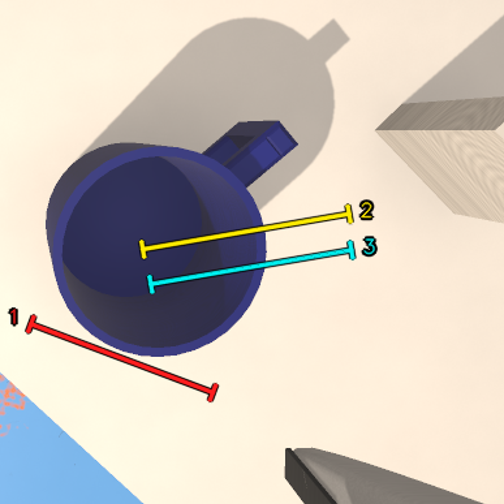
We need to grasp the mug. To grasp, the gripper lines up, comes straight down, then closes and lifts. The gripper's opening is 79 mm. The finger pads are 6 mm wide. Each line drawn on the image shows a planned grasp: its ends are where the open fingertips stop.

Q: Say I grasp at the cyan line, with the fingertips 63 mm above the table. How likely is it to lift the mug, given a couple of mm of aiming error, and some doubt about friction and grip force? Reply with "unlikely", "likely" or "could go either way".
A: likely
